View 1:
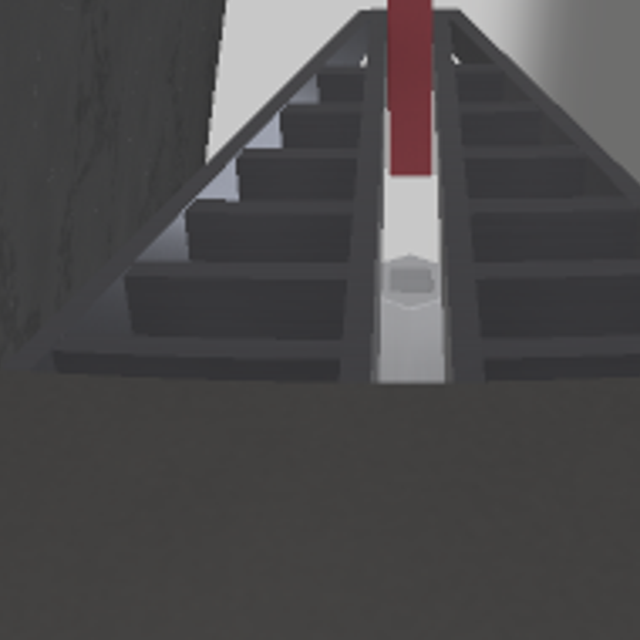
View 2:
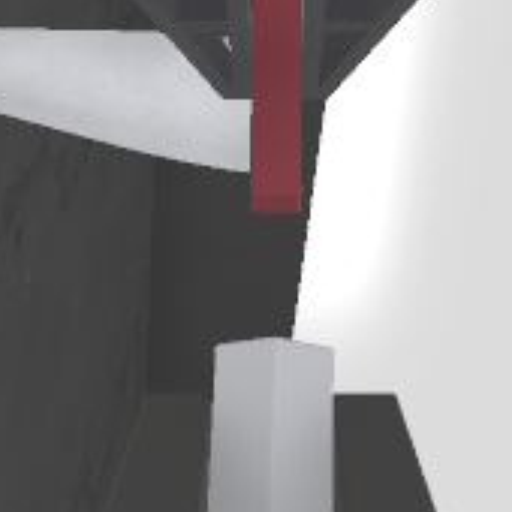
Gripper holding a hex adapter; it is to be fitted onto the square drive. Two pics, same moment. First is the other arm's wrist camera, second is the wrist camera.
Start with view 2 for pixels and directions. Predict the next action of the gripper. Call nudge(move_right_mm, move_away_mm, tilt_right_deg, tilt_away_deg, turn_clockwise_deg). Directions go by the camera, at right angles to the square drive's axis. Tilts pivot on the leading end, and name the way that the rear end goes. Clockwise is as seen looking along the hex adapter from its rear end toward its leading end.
nudge(0.2, 0.0, 2, -2, 0)
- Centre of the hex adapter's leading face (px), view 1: [410, 280]
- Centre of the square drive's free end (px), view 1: [410, 168]
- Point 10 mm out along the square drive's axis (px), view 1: [411, 227]
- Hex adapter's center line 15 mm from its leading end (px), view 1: [407, 355]
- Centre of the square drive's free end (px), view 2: [275, 203]
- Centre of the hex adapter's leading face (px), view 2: [274, 355]
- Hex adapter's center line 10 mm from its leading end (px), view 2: [272, 441]
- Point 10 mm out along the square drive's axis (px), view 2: [276, 278]
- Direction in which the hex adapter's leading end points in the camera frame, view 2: [0.03, -0.90, 0.43]
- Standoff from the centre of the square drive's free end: 19.6 mm
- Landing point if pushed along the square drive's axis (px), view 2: [274, 203]
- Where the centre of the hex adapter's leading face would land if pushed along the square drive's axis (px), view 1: [409, 168]
